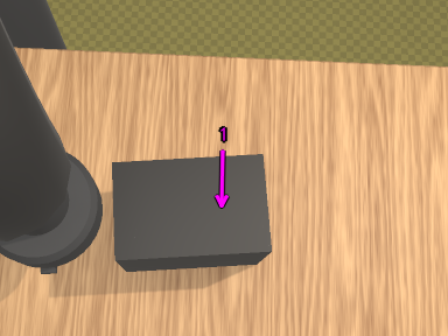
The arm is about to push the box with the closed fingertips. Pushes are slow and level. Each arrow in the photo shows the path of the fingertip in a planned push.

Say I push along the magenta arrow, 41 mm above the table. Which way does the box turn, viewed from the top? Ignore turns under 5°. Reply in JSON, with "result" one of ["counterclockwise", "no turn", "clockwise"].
{"result": "clockwise"}
